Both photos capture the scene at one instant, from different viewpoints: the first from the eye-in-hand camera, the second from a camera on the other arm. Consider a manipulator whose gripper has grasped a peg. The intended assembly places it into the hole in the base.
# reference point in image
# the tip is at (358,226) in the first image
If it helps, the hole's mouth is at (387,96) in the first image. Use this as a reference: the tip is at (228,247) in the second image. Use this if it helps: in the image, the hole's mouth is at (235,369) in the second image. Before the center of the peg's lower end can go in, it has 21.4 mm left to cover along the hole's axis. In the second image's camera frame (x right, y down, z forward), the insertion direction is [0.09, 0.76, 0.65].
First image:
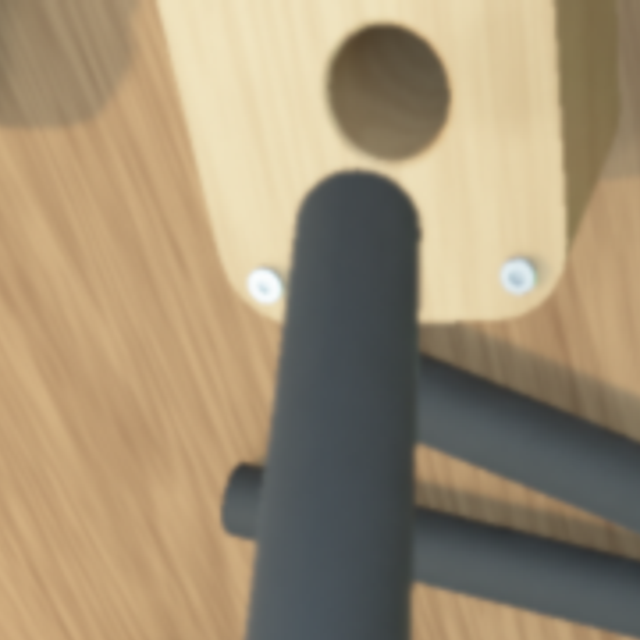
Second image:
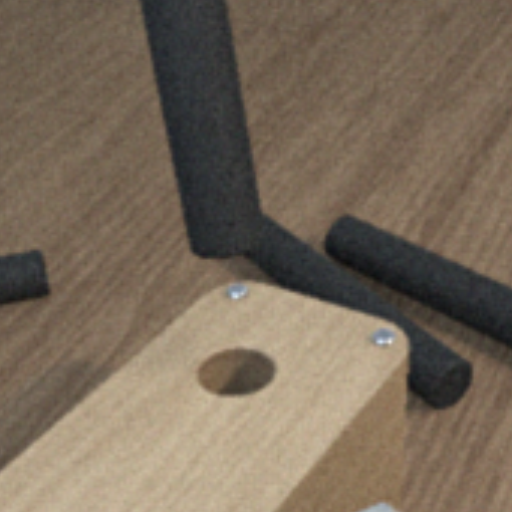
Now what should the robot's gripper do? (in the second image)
Tilt the peg's rear end 4.9° right and 14.4° toward the camera, pivoting on its tip. Move the peg 0.8 mm left and 4.9 mm toward the camera. Then slide it straight in.
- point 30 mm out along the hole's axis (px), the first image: (300,222)
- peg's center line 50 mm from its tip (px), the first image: (331,593)
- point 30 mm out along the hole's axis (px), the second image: (220,216)
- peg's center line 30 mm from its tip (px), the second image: (193,56)
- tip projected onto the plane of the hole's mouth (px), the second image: (238,352)
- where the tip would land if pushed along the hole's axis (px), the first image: (414,138)
